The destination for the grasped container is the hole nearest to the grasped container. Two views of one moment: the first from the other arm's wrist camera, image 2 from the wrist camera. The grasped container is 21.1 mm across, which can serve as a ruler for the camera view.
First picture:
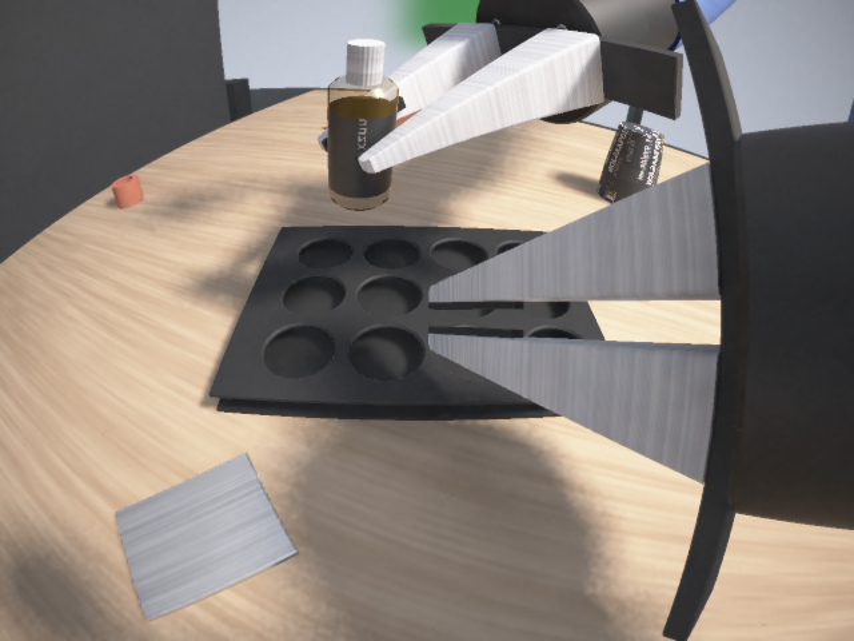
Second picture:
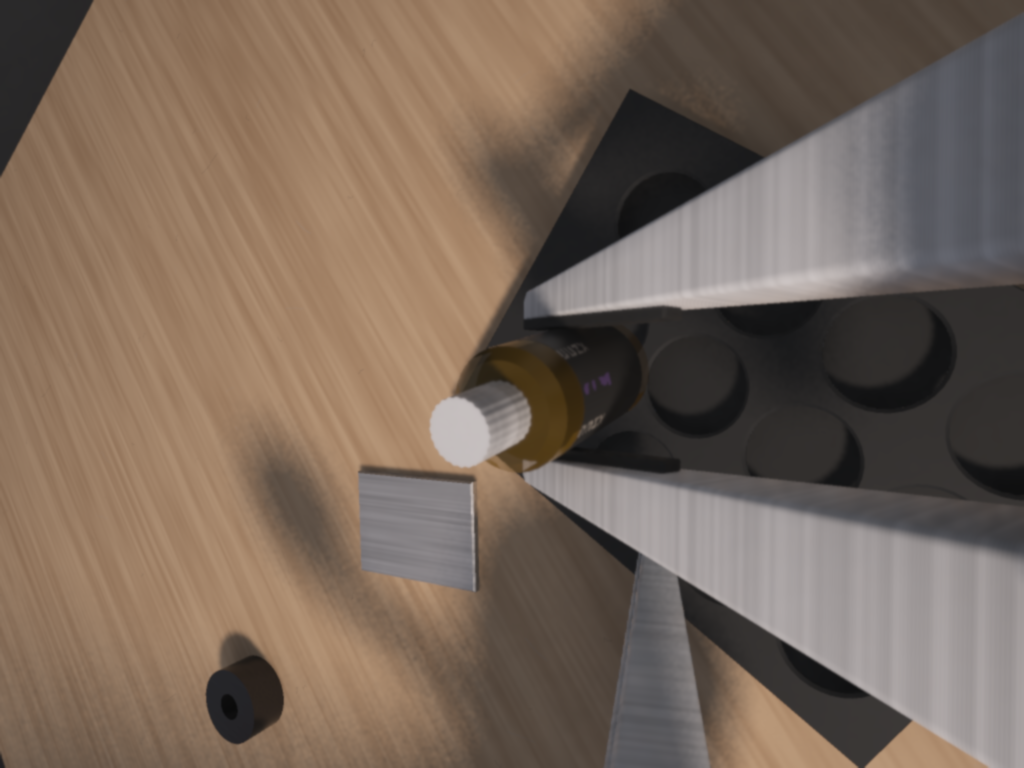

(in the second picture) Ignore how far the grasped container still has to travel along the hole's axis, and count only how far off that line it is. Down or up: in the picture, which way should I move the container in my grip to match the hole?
down

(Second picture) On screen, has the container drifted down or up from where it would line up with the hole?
Up

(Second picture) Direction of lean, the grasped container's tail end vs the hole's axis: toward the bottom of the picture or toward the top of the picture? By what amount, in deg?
Down, 8°

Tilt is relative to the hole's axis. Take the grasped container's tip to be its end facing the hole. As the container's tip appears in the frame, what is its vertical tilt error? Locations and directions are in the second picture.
Tip tilted up

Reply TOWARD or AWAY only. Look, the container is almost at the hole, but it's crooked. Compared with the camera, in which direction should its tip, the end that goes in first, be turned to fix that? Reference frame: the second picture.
AWAY

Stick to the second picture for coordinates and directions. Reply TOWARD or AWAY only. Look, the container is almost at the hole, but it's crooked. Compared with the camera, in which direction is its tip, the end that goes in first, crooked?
TOWARD

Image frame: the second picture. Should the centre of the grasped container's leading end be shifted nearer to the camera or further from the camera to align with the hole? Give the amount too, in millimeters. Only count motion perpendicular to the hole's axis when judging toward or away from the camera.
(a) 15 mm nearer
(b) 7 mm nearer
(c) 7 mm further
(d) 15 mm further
b

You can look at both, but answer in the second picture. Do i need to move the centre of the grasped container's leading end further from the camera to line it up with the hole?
No
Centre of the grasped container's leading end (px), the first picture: [359, 197]
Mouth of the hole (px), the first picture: [389, 293]
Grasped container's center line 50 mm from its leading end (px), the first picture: [365, 54]
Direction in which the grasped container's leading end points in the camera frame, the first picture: [-0.11, 0.65, 0.75]
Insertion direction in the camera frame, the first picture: [-0.04, 0.75, 0.67]
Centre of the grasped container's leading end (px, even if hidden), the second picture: [604, 367]
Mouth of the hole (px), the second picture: [694, 386]
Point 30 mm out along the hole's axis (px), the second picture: [657, 393]
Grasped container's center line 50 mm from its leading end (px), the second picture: [472, 426]
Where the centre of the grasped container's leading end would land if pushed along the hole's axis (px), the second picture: [665, 362]
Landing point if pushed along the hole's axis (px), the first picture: [364, 292]
